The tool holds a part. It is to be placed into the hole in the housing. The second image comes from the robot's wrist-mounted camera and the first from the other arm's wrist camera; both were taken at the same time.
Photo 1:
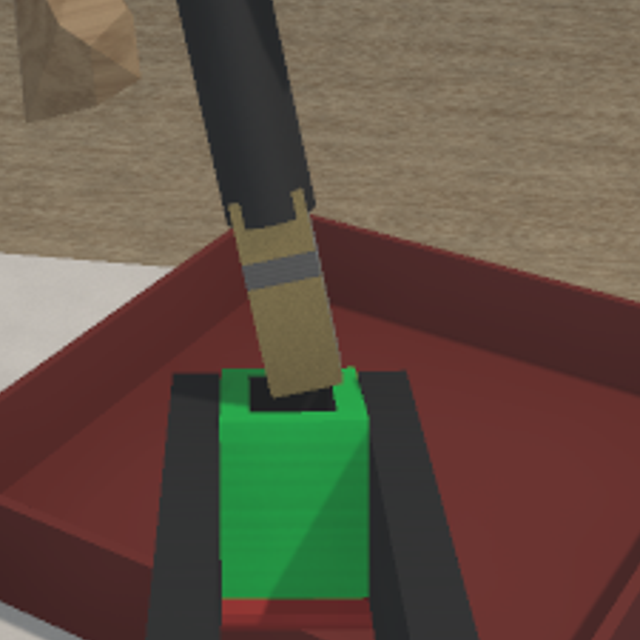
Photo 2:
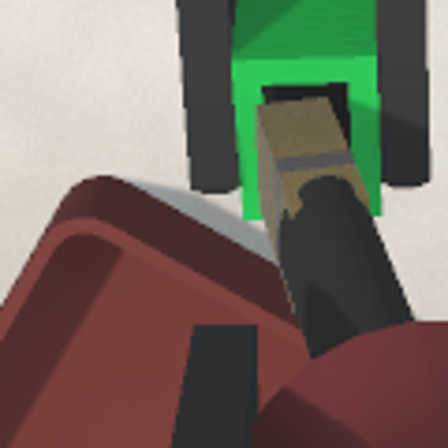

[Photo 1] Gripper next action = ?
Swing the part's rear end 12° right, pivoting on its tip. Move the part 1.9 mm left. Then push it straight in.
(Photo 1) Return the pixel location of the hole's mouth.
[291, 393]
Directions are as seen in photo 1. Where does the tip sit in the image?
[306, 374]
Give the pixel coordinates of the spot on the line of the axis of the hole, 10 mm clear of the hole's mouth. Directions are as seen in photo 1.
[290, 309]
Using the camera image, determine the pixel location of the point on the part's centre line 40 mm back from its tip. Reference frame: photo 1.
[232, 36]
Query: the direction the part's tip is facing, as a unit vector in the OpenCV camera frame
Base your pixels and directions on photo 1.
[0.22, 0.96, 0.17]
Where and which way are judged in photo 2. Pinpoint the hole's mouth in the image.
[308, 140]
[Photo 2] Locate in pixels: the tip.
[291, 150]
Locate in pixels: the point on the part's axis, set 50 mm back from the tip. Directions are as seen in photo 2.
[390, 413]
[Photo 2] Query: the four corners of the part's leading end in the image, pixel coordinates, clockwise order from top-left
[255, 105], [324, 97], [326, 193], [259, 201]
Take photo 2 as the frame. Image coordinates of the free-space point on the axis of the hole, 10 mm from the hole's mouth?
[306, 187]
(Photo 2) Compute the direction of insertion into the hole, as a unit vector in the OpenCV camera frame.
[0.01, -0.51, 0.86]
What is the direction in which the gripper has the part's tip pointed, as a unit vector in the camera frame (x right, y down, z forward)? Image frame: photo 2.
[-0.20, -0.48, 0.85]
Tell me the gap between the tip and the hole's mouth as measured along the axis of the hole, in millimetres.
2.2 mm
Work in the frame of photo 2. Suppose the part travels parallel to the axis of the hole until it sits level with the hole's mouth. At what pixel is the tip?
[292, 139]
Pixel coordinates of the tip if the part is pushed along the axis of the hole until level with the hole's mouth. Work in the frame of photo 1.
[306, 393]
